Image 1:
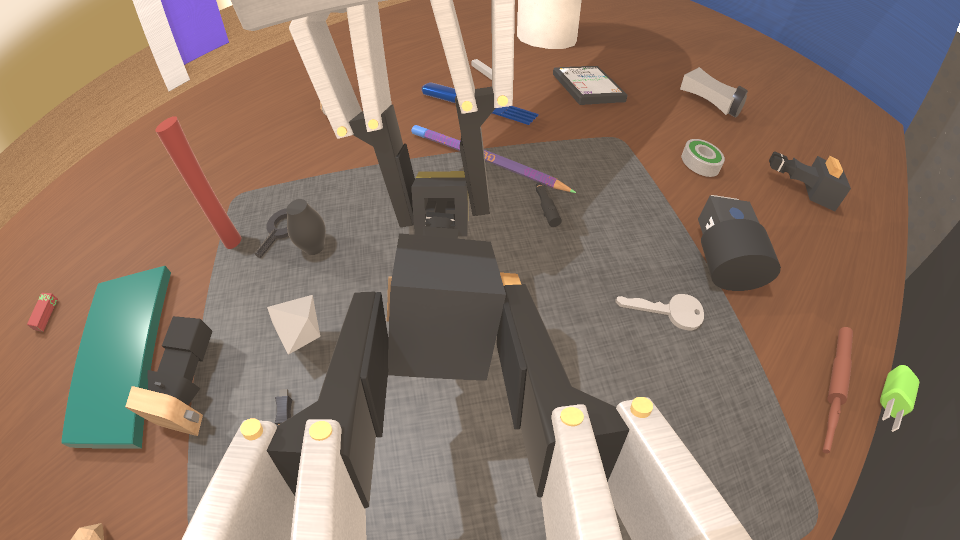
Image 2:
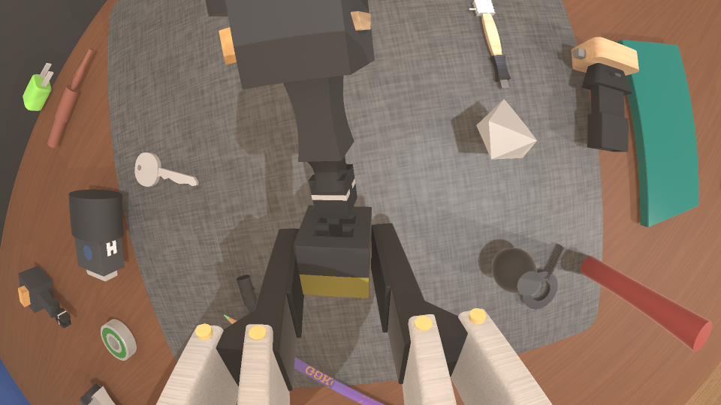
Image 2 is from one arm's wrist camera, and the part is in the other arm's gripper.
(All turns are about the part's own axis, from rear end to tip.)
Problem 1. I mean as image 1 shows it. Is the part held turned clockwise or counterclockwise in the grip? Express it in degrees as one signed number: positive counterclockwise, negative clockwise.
-8.6

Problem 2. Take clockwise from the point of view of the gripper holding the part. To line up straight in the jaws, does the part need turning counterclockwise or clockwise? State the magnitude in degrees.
counterclockwise, 8.6 degrees
